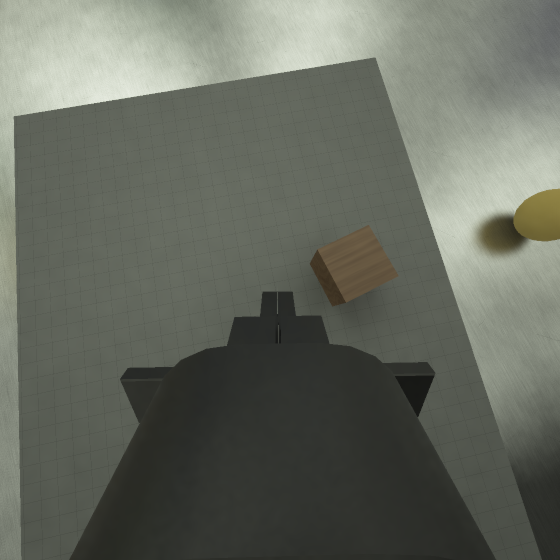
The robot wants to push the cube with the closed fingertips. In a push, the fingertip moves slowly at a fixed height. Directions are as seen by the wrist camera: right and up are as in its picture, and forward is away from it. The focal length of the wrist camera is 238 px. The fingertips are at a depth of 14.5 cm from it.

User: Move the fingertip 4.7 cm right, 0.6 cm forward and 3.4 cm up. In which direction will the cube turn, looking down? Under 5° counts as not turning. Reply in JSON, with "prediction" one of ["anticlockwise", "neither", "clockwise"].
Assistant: {"prediction": "clockwise"}
